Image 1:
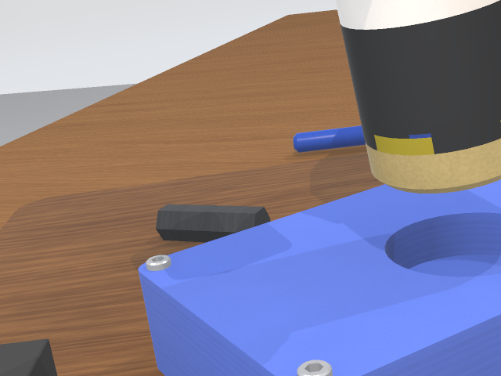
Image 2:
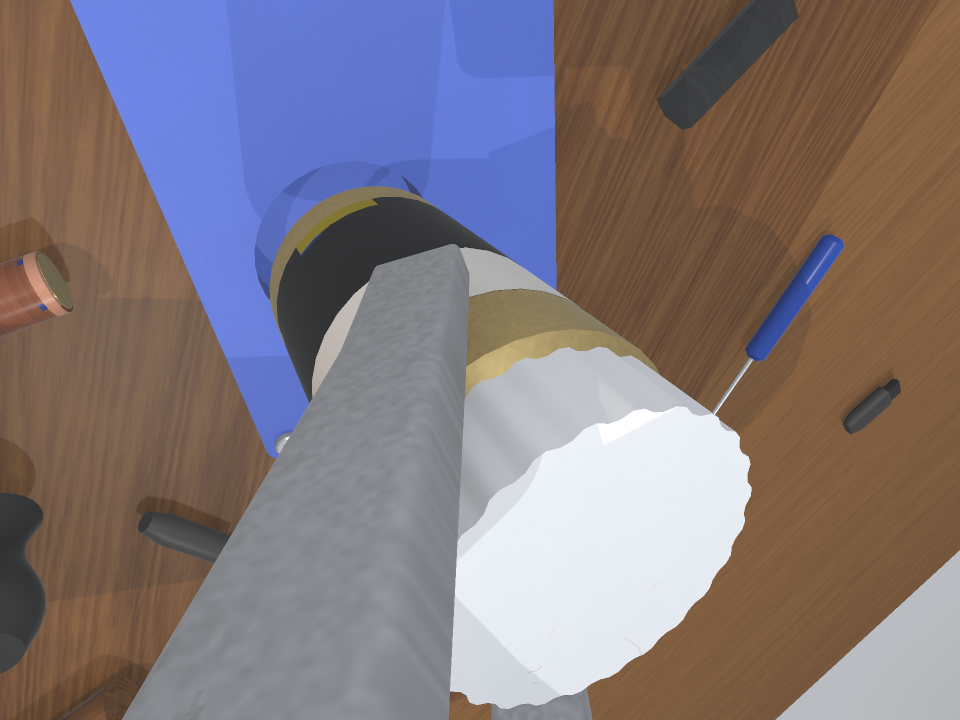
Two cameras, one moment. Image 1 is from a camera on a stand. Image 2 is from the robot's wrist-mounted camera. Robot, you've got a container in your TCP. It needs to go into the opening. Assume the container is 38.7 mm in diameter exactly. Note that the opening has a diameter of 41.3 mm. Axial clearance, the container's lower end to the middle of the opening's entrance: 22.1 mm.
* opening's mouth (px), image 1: (468,241)
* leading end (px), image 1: (453,161)
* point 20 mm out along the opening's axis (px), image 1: (463,164)
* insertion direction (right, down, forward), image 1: [0.14, 0.95, 0.29]
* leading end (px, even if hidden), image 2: (370,283)
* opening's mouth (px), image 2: (350,252)
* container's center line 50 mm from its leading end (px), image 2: (478,415)
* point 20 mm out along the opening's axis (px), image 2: (379,294)
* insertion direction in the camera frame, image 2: [-0.44, -0.54, 0.72]
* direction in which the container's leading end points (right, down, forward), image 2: [-0.42, -0.45, 0.79]
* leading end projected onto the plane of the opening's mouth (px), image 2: (338,238)
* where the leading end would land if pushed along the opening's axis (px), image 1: (460,248)
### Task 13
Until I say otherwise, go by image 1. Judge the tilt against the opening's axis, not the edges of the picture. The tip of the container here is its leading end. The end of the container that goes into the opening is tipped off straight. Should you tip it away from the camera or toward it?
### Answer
toward
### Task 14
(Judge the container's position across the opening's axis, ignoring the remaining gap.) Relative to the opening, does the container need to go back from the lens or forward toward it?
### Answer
Back from the lens, 4.1 mm.
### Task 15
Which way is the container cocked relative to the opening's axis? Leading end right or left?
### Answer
right
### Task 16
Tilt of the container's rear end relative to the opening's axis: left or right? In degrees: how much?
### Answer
left, 5°
